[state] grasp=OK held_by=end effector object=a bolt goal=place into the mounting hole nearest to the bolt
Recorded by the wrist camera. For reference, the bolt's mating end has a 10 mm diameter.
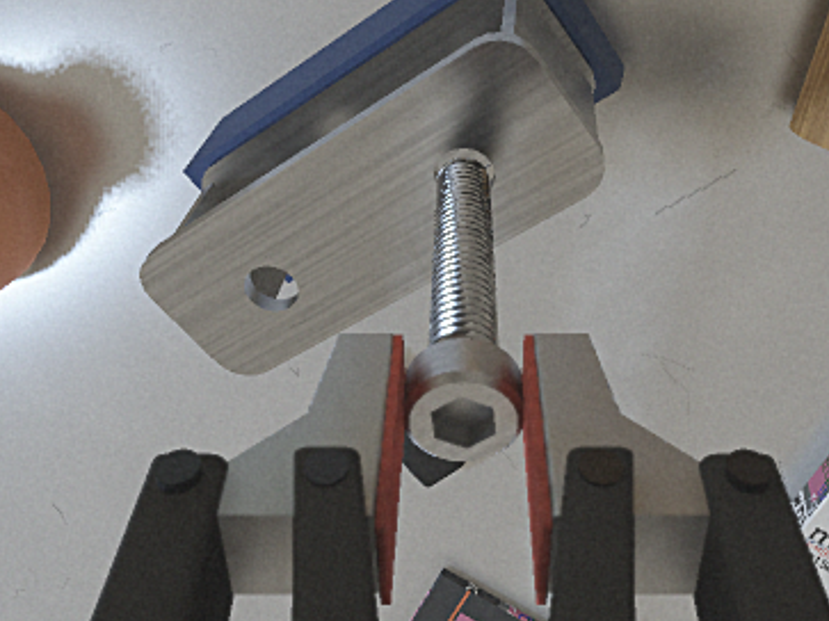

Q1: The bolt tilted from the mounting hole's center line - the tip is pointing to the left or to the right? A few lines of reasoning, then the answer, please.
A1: Tip at (463, 179)
50 mm back along its center line: (463, 365)
If it were straight, that would be at (433, 362)
The difference has a component of 30.2 px to the right
At about 7.42 px/mm, that's 30.2 / 7.42 = 4.1 mm
Its rear end leans asin(4.1 / 50) = 5° that way, so its tip points to the left
Answer: Left
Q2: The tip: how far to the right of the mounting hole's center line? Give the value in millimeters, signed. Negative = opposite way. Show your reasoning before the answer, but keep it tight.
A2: Tip at (463, 179), mounting hole at (464, 175)
Gap along the axis ≈ 1.6 mm
Pushed straight in, it lands at (464, 175)
Its miss has a component of 0.4 px to the left
Scale that way ≈ 5.39 px/mm
Offset = 0.4 / 5.39 = 0.1 mm
Answer: -0.1
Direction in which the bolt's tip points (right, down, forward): [0.00, -0.49, 0.87]
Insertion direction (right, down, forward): [0.08, -0.48, 0.88]
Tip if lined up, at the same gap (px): (463, 179)
